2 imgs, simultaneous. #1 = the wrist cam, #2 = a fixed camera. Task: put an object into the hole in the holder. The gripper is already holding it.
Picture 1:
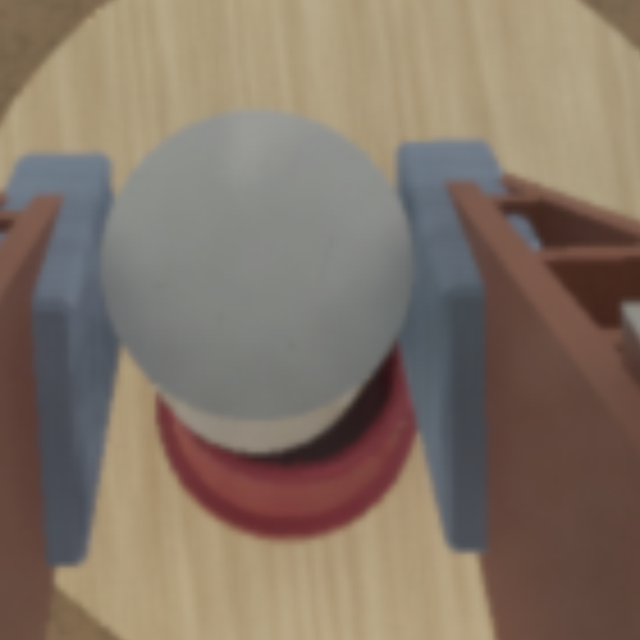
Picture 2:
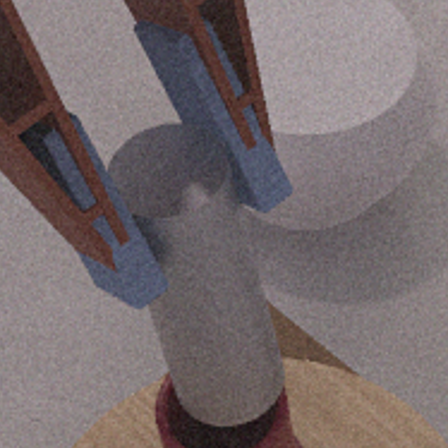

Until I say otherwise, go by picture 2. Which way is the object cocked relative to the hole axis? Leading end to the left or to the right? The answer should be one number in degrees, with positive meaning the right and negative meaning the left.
+3
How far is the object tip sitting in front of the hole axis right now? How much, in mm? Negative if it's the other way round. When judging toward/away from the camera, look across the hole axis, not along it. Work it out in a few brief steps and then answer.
Leading end at (230, 379), hole at (220, 405)
Gap along the axis ≈ 6.5 mm
Pushed straight in, it lands at (233, 397)
Its miss has a component of 5.7 px away from the viewer
Scale that way ≈ 4.57 px/mm
Offset = 5.7 / 4.57 = 1.2 mm
Answer: -1.2
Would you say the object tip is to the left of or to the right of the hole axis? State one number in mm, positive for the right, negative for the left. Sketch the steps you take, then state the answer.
Leading end at (230, 379), hole at (220, 405)
Gap along the axis ≈ 6.5 mm
Pushed straight in, it lands at (233, 397)
Its miss has a component of 14.4 px to the right
Scale that way ≈ 5.26 px/mm
Offset = 14.4 / 5.26 = 2.7 mm
Answer: +2.7
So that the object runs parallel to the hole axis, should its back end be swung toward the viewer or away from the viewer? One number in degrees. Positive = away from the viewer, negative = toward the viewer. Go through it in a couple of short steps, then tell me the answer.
If it were straight, the object would be seen about 31° from end-on
It's seen about 36° from end-on
Its back end leans 36 - 31 = 5° away from the viewer, so its leading end points toward the viewer
Answer: -5
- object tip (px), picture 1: (258, 341)
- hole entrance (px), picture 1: (289, 355)
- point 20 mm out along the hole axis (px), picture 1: (291, 315)
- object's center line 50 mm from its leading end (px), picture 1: (257, 282)
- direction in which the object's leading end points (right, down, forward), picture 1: [0.01, 0.20, 0.98]
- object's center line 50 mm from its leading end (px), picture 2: (180, 213)
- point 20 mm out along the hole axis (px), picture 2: (209, 351)
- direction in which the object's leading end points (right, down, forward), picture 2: [0.19, 0.66, 0.72]
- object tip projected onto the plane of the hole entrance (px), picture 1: (258, 353)
